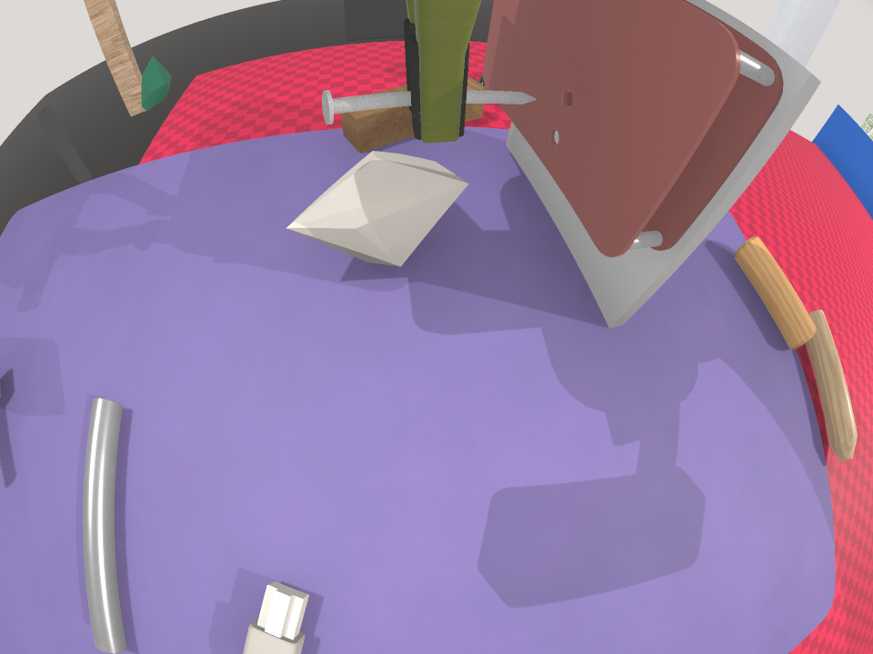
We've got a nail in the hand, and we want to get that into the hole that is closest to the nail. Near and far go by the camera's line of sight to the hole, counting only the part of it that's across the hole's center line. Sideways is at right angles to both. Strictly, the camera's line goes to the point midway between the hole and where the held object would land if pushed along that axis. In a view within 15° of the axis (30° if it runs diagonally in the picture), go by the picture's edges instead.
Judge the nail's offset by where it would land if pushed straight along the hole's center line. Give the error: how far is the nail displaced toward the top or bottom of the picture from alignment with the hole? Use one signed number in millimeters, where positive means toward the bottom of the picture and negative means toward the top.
+0.8 mm
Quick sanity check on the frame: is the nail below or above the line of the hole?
Below
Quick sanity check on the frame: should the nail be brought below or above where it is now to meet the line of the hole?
Above
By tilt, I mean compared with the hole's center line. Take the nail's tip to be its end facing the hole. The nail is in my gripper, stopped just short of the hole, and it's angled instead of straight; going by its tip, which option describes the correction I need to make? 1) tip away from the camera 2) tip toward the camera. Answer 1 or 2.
2
